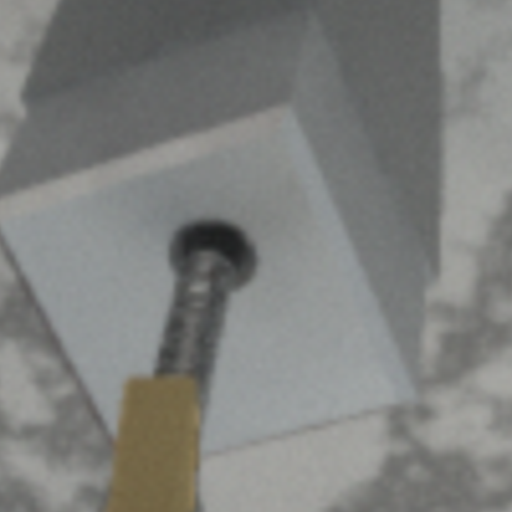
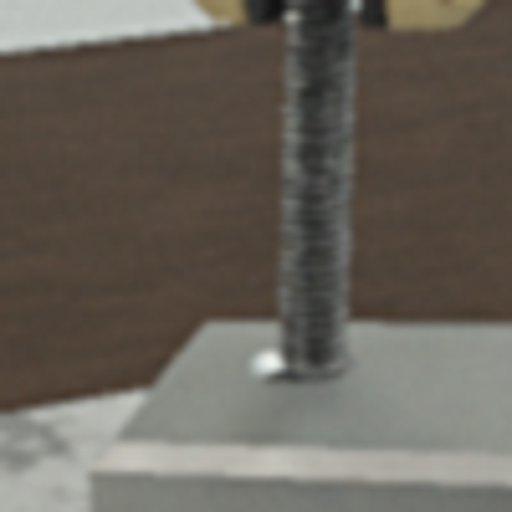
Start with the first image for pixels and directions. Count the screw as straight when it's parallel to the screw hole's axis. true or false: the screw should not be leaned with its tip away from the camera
false
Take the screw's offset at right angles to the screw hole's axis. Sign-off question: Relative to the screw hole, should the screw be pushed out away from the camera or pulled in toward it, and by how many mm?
In toward the camera, 1 mm
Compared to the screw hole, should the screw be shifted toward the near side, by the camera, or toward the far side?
Toward the near side, 1 mm.
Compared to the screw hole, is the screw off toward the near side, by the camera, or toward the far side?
Toward the far side, 1 mm.
